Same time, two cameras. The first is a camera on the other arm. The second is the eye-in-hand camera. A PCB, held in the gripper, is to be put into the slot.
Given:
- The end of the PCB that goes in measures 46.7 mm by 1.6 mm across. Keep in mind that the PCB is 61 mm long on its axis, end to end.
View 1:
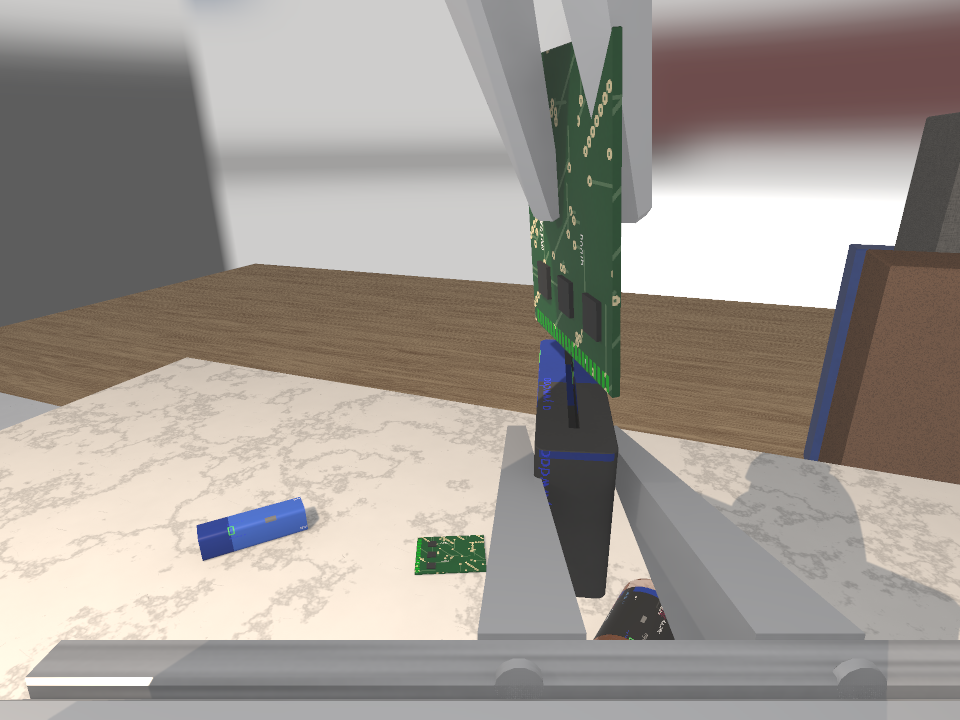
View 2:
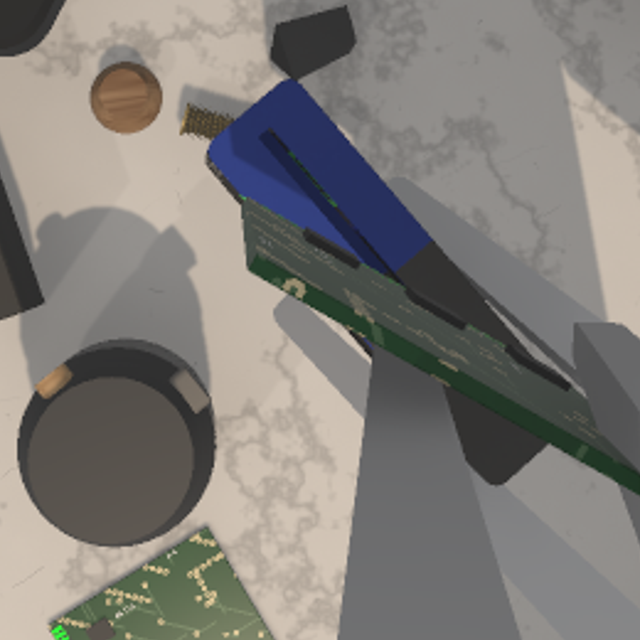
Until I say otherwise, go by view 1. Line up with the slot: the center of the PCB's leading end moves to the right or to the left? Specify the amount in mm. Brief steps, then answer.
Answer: Leading end at [570, 352], slot at [570, 379]
Gap along the axis ≈ 8.3 mm
Pushed straight in, it lands at [569, 385]
Its miss has a component of 1.3 px to the left
Scale that way ≈ 4.32 px/mm
Offset = 1.3 / 4.32 = 0.3 mm
=> 0.3 mm right
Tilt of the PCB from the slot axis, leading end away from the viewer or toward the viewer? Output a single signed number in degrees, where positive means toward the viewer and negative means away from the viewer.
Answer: -3
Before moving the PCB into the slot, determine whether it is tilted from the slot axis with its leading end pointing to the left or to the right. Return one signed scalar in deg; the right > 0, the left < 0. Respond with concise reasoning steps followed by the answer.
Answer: Leading end at [570, 352]
50 mm back along its center line: [562, 111]
If it were straight, that would be at [583, 110]
The difference has a component of 19.8 px to the left
At about 5.3 px/mm, that's 19.8 / 5.3 = 3.7 mm
Its back end leans asin(3.7 / 50) = 4° that way, so its leading end points to the right
=> 4
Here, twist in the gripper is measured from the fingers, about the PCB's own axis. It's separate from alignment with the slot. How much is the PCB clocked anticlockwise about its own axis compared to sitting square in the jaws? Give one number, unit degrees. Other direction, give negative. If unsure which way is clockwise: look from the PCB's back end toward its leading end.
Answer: -30
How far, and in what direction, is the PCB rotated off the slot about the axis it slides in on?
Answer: 19 degrees counterclockwise
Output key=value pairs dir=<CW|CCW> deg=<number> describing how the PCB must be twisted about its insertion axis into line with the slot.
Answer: dir=CW deg=19
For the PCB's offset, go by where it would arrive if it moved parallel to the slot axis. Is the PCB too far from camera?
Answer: No
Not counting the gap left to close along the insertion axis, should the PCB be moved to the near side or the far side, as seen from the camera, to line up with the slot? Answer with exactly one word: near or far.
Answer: far
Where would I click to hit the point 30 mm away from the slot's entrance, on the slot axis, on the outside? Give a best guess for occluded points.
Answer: [577, 253]
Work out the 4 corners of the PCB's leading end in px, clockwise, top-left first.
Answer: [536, 320], [541, 319], [619, 396], [611, 397]
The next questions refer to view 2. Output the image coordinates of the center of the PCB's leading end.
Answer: [403, 293]
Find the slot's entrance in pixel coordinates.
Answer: [380, 268]
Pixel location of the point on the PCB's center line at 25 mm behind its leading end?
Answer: [433, 328]
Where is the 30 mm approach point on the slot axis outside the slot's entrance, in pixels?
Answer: [417, 280]
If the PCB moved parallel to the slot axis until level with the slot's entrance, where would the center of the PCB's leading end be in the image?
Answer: [394, 290]
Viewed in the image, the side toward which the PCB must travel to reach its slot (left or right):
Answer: Left
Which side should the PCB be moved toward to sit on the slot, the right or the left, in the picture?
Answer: left
